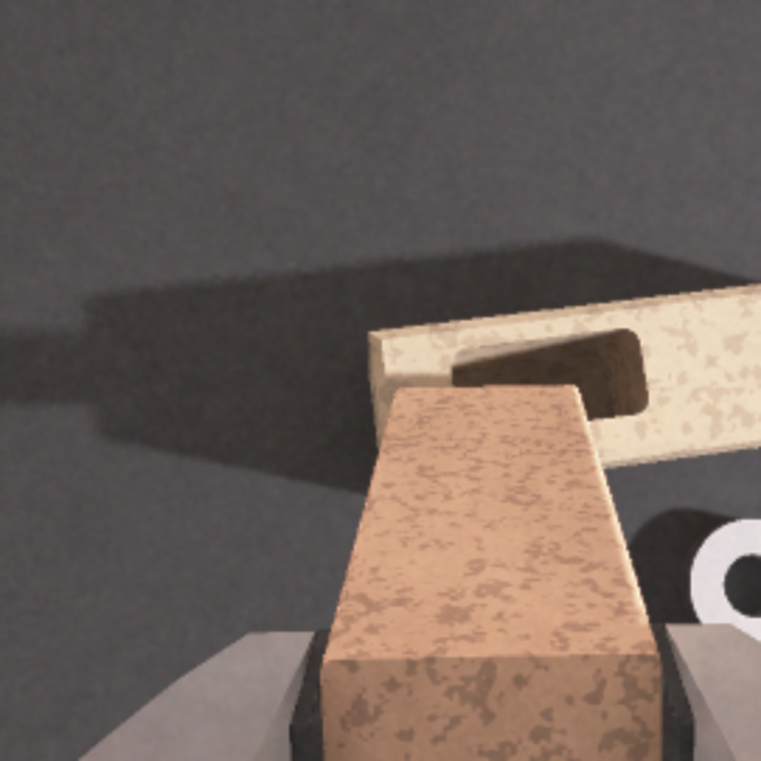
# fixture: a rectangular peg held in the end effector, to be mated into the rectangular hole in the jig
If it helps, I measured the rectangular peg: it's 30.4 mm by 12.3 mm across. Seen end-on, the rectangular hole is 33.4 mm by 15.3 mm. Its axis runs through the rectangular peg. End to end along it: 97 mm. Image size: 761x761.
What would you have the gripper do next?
Swing the rectangular peg's rear end 5° right and 21° toward the top of the picture, pivoting on its tip. Roll it 6° counterclockwise, as seen from its rear end. Move the rectangular peg 11.3 mm right and 7.7 mm toward the top of the picture. Then push it straight in.
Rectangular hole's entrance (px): (550, 381)
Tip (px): (487, 422)
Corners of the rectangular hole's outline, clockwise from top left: (448, 349), (637, 326), (651, 412), (460, 438)
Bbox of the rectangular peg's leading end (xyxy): [394, 385, 578, 459]
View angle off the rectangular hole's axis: 11°
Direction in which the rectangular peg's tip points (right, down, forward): [-0.01, -0.18, 0.98]

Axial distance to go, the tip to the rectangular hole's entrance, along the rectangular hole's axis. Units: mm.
Can't tell exactly from nearly end-on: roughly 0 to 13 mm. A look from the side would help.
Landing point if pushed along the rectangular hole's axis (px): (484, 425)
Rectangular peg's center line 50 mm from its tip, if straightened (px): (526, 384)
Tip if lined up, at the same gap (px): (554, 377)
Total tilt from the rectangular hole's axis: 22°
